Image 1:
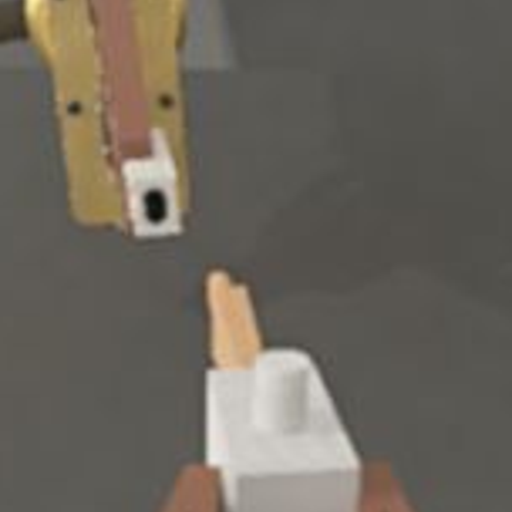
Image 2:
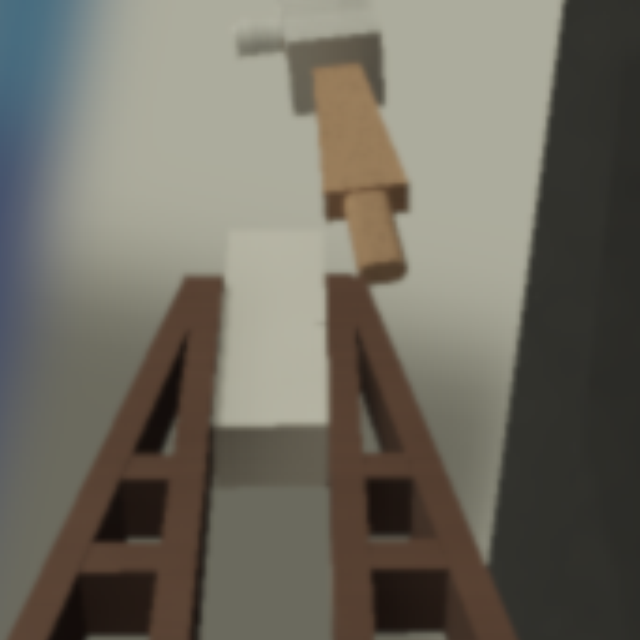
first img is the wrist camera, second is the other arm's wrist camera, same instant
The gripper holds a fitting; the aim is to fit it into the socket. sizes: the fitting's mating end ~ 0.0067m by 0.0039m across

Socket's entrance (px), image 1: (155, 206)
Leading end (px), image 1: (219, 289)
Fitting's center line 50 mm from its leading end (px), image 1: (254, 401)
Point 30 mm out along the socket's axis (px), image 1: (168, 268)
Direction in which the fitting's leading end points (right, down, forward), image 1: [-0.20, -0.37, 0.91]
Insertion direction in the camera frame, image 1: [-0.21, -0.44, 0.87]
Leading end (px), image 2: (383, 273)
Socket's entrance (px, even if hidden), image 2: (276, 258)
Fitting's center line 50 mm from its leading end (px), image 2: (341, 92)
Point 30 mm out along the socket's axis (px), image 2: (280, 134)
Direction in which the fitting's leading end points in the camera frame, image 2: [0.10, 0.50, -0.86]
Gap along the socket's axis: 10.4 mm
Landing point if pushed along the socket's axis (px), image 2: (388, 323)
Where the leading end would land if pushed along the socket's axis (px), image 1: (212, 267)

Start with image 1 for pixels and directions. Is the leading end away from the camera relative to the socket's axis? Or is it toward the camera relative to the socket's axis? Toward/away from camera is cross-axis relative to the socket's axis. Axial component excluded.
Away

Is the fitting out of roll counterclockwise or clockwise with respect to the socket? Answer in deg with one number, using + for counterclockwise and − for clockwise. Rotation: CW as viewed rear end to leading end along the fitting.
-5

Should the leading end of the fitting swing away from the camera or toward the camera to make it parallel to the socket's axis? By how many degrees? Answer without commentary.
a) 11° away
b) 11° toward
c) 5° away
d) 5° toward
d

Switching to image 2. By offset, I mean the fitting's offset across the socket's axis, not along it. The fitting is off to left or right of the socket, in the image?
Right

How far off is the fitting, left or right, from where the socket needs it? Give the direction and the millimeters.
13.2 mm right
